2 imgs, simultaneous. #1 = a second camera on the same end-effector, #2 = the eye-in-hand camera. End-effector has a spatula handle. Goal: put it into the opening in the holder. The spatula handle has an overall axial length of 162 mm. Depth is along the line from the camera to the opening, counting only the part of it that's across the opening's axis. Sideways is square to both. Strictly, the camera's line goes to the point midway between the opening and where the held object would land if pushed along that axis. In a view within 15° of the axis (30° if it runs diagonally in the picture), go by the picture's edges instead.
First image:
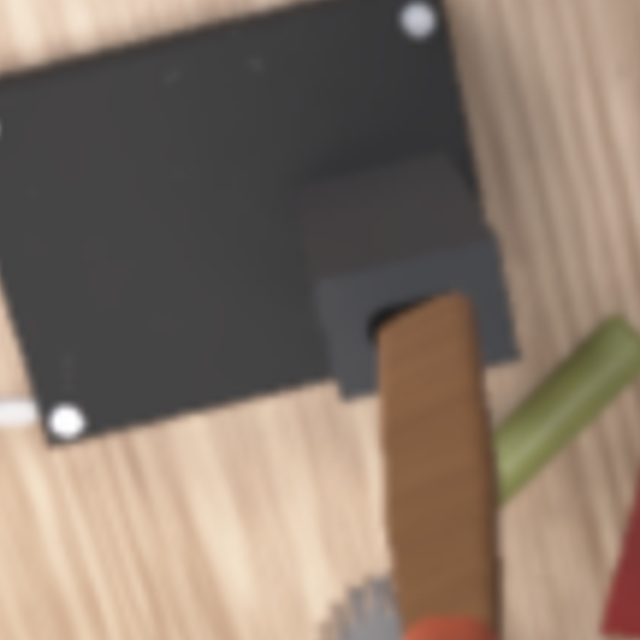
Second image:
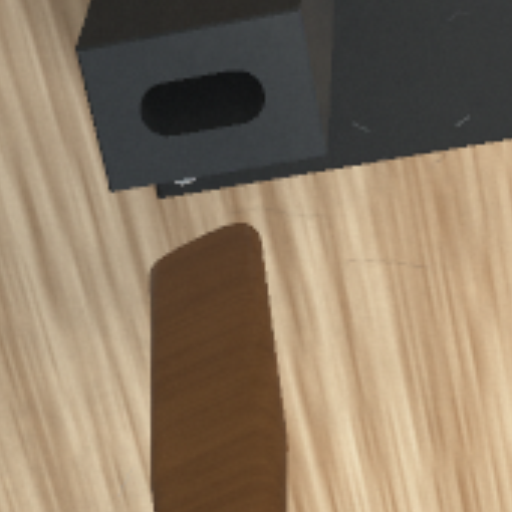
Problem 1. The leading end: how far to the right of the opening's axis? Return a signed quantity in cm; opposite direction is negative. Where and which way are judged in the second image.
0.33
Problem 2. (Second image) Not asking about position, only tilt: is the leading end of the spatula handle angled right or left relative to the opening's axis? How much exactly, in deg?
left, 4 deg
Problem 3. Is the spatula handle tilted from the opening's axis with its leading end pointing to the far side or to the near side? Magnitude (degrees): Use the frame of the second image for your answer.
far side, 5 deg
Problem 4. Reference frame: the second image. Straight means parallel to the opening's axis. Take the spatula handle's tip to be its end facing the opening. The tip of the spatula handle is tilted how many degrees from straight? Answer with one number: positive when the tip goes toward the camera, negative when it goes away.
-5°
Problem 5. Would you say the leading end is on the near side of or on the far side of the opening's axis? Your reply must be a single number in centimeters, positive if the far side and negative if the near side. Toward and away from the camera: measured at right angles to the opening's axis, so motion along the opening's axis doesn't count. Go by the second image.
0.82
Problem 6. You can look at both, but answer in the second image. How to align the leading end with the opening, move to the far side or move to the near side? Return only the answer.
near side
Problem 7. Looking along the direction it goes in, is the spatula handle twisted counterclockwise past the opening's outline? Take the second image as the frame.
Yes.
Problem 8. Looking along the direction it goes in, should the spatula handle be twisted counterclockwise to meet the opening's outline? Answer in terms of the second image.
No.
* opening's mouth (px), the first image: (418, 322)
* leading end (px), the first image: (425, 316)
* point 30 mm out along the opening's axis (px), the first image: (442, 381)
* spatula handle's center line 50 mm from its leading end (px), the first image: (438, 463)
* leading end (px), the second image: (204, 248)
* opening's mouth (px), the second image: (202, 103)
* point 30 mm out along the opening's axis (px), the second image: (186, 196)
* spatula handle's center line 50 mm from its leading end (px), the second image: (216, 419)
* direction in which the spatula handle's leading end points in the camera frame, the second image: [0.01, -0.49, 0.87]
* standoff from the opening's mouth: 2.61 cm
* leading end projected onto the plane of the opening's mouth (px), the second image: (217, 165)
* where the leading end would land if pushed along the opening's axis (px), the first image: (405, 269)
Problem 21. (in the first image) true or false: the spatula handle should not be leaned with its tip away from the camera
false
